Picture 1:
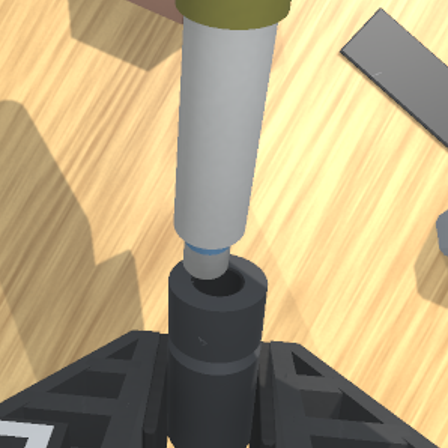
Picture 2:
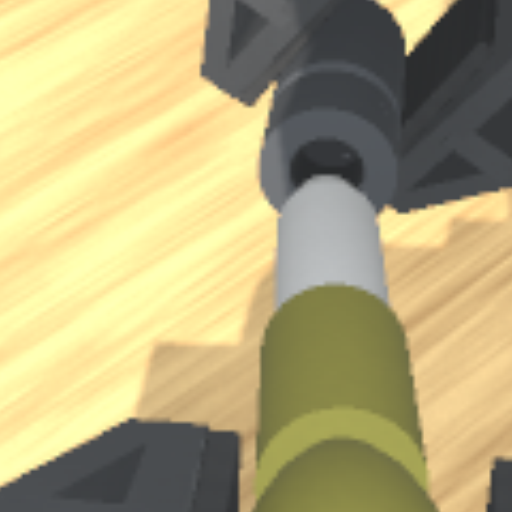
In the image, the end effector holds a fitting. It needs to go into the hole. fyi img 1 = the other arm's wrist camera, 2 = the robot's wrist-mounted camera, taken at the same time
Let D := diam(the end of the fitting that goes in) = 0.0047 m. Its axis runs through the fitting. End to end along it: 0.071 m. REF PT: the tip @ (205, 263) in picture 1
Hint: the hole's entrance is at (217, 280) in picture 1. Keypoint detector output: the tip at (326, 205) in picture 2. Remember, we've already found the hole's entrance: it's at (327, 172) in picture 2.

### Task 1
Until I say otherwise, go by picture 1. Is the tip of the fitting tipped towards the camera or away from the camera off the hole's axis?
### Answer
Away
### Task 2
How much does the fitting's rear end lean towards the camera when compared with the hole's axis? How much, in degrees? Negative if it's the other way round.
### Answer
11
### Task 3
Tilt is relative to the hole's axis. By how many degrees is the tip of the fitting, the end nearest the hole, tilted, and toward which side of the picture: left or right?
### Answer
2° to the left
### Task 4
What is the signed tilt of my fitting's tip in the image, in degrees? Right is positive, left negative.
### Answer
-2°
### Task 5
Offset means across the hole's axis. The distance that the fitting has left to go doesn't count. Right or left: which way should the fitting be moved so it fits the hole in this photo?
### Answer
right
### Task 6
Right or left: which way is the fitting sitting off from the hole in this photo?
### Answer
left
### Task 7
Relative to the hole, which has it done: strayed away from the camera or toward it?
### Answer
away
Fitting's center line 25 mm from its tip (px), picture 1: (228, 40)
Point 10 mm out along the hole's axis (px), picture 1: (223, 194)
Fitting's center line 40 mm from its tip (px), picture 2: (339, 444)
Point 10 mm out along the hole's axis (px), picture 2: (317, 240)
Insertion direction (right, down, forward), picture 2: [0.13, -0.45, 0.88]
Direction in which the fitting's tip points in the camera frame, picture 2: [0.05, -0.28, 0.96]
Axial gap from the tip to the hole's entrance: 1 mm
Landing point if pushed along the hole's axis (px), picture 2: (326, 201)
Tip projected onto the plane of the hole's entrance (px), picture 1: (205, 268)
